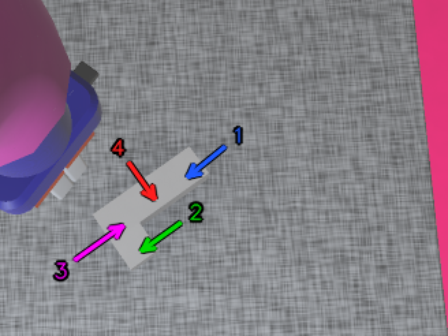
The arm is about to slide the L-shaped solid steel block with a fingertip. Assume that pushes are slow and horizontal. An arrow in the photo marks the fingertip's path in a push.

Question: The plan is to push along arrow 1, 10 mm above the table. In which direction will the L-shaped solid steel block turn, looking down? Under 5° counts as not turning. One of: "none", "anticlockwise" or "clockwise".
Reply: none
